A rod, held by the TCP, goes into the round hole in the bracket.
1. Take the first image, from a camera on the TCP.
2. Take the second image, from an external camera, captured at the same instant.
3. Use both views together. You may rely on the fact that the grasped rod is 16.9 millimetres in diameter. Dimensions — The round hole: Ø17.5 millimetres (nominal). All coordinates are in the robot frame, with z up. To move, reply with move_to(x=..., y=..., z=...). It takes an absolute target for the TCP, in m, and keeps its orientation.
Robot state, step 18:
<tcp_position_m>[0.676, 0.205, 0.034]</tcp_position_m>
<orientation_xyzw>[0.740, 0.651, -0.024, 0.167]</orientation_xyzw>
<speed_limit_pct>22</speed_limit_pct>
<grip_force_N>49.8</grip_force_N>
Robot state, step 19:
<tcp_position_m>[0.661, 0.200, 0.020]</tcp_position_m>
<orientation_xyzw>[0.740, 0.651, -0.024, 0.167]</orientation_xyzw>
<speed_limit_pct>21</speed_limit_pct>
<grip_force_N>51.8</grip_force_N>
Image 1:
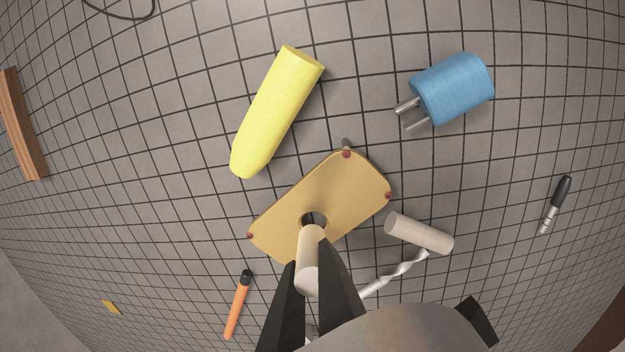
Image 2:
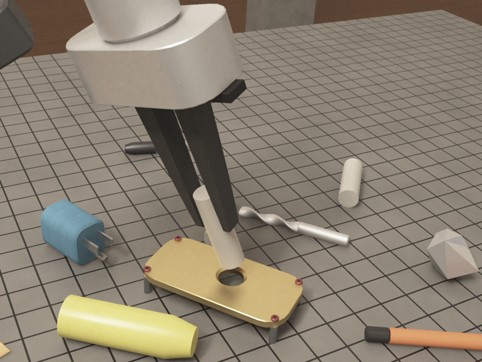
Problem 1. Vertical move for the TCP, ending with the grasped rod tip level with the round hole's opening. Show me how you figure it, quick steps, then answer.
Now at [0.661, 0.200, 0.020]
Move by [0.000, 0.000, -0.013]
x: 0.661 + 0.000 = 0.661
y: 0.200 + 0.000 = 0.200
z: 0.020 - 0.013 = 0.007
Answer: move_to(x=0.661, y=0.200, z=0.007)

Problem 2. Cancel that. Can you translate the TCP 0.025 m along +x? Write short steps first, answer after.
Now at [0.661, 0.200, 0.020]
Move by [0.025, 0.000, 0.000]
x: 0.661 + 0.025 = 0.686
y: 0.200 + 0.000 = 0.200
z: 0.020 + 0.000 = 0.020
Answer: move_to(x=0.686, y=0.200, z=0.020)

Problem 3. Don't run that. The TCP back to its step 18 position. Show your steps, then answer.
Now at [0.661, 0.200, 0.020]
Move by [0.015, 0.005, 0.014]
x: 0.661 + 0.015 = 0.676
y: 0.200 + 0.005 = 0.205
z: 0.020 + 0.014 = 0.034
Answer: move_to(x=0.676, y=0.205, z=0.034)
